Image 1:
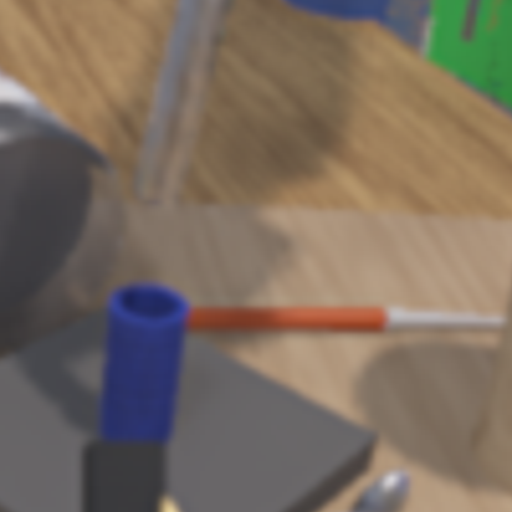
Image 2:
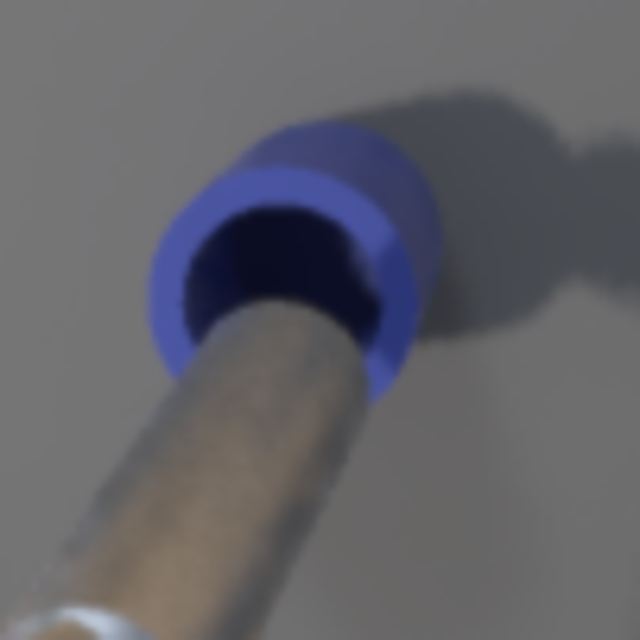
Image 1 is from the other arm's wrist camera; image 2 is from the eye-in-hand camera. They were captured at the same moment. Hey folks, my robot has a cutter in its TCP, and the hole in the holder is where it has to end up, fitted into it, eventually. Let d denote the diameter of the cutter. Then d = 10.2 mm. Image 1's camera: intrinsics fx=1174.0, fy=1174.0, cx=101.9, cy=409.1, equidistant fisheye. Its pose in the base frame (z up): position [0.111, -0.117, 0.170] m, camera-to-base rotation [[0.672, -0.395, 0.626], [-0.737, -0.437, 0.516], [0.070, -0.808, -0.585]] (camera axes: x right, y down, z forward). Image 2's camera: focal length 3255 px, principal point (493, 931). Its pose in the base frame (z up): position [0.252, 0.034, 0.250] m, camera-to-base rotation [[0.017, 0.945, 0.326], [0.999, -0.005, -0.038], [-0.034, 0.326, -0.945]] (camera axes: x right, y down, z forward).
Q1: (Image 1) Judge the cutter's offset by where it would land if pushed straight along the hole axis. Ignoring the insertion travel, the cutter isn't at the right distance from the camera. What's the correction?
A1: Bring it closer to the camera.
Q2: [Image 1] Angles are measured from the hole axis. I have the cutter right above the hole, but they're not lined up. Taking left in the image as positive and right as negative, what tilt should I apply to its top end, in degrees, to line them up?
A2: 8°
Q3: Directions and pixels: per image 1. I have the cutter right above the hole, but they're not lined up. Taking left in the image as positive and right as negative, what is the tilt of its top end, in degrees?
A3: -8°
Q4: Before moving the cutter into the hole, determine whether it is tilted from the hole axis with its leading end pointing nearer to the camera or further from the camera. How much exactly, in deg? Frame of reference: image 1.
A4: Nearer, 3°
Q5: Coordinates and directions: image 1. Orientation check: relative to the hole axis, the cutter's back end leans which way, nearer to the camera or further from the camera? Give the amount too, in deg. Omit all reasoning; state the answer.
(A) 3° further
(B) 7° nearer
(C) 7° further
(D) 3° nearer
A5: A
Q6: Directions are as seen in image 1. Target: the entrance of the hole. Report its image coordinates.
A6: (149, 303)
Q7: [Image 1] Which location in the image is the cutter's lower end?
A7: (154, 196)
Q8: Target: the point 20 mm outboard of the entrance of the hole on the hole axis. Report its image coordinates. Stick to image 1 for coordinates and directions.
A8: (158, 219)
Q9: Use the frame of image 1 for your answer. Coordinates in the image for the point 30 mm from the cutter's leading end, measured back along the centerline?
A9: (190, 59)
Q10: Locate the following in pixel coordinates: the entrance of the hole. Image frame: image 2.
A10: (282, 304)
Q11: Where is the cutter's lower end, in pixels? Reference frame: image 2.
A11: (284, 385)
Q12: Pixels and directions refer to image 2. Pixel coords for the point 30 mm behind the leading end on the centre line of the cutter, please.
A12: (177, 564)
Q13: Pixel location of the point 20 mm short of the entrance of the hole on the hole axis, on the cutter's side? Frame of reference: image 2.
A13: (248, 353)
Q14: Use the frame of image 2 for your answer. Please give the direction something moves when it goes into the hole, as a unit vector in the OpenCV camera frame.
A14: [0.03, -0.33, 0.94]
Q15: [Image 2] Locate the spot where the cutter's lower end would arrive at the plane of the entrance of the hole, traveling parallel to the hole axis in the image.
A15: (320, 323)
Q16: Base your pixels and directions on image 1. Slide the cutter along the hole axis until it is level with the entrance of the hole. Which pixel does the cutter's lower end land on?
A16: (144, 297)
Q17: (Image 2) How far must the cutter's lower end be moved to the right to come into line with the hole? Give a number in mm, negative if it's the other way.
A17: -2.4
